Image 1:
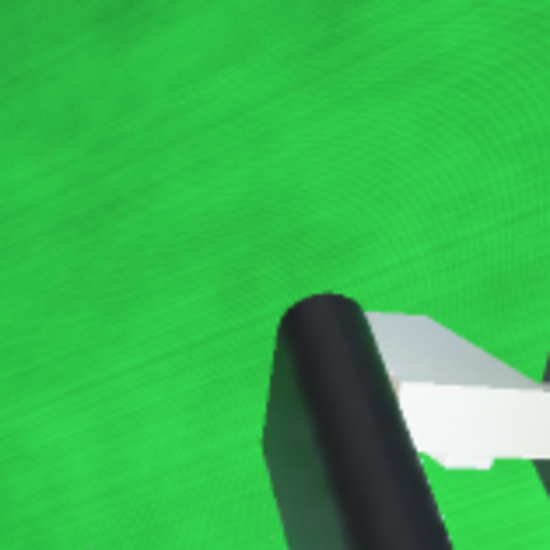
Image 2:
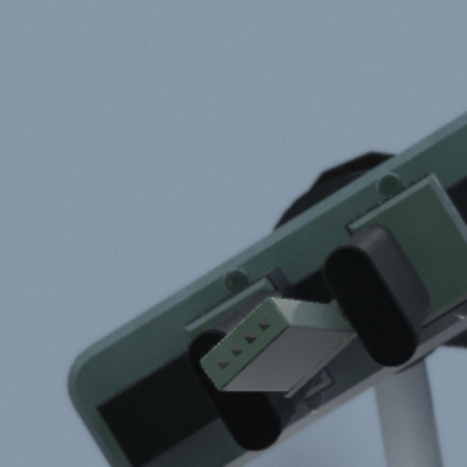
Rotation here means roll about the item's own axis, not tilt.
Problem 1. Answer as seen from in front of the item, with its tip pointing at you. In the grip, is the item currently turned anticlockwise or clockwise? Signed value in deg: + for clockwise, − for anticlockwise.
-8
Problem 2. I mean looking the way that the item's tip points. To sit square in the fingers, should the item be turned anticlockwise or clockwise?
Anticlockwise
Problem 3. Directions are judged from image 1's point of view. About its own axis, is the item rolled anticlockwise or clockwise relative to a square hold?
Clockwise
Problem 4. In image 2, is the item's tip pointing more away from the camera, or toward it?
Toward
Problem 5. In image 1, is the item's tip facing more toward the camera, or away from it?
Away
